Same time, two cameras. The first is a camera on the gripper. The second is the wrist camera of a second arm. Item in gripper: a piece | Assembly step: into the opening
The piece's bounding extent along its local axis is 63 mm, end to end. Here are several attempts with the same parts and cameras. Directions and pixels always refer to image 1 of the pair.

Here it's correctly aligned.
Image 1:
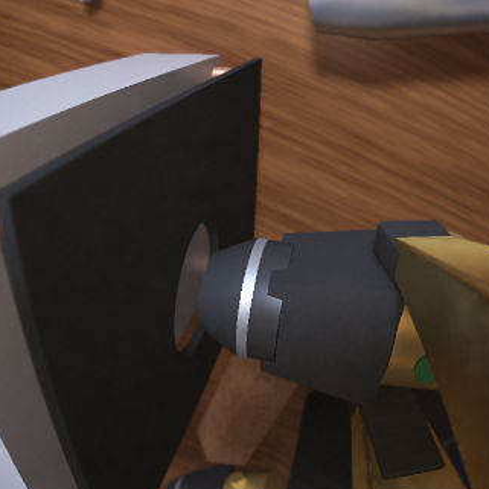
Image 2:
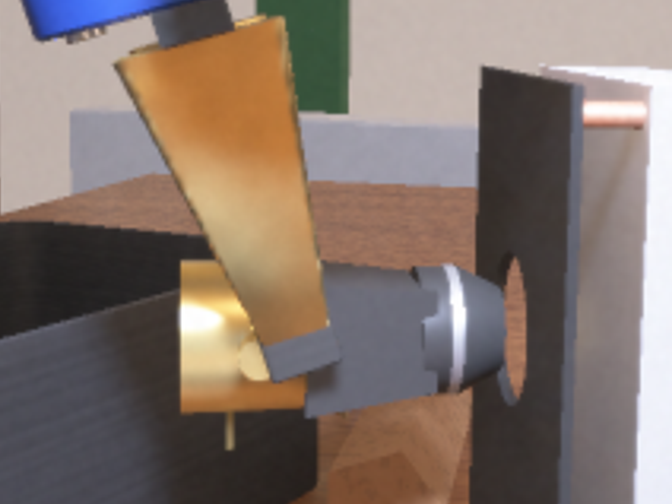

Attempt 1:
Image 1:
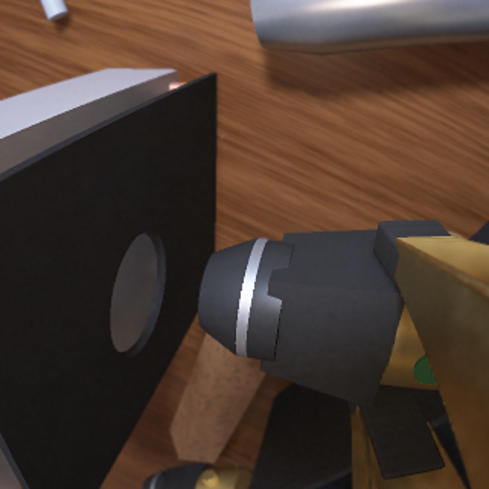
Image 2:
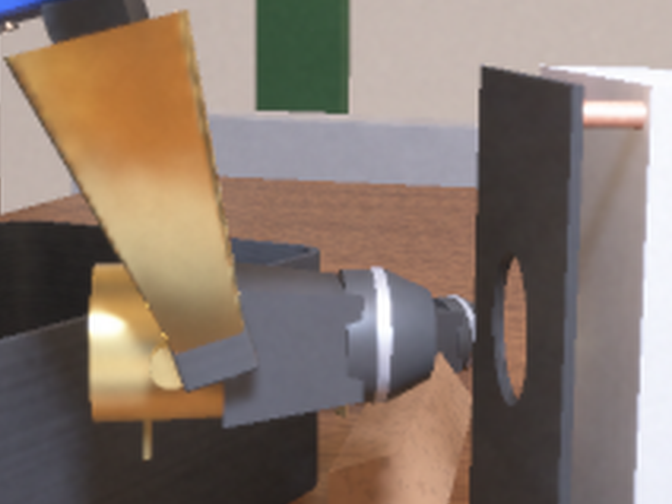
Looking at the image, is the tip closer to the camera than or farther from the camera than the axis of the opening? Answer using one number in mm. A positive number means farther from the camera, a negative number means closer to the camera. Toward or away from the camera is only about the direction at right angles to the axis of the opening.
-3.9

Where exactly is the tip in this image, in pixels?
[210, 290]

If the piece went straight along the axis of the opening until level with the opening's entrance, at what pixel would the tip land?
[138, 276]
